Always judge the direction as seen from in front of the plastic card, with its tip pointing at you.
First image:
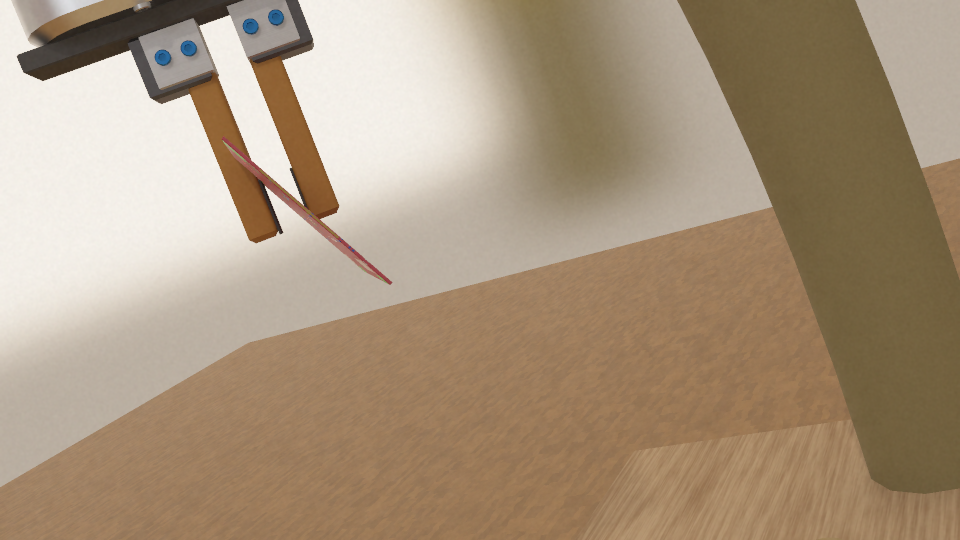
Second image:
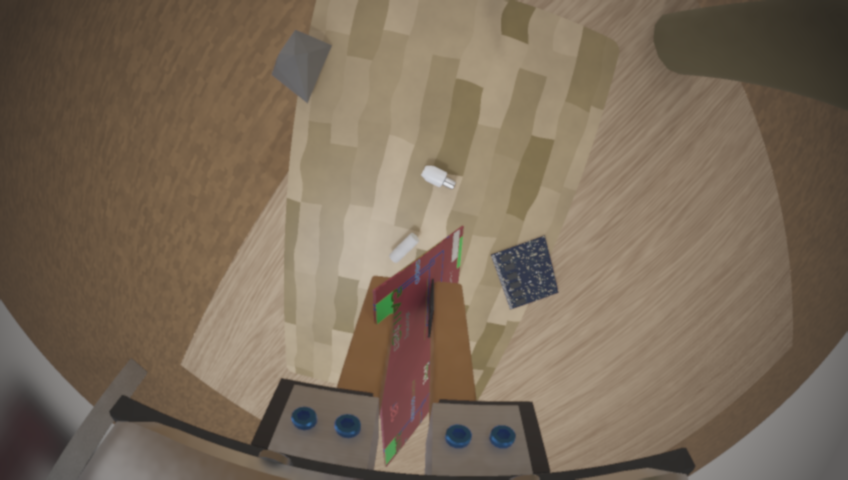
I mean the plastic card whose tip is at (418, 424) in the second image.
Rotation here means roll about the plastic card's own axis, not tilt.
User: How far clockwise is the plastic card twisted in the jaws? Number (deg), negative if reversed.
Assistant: -28

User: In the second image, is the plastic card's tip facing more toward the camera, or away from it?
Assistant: away

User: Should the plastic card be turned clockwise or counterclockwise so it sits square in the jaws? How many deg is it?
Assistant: clockwise, 28 degrees
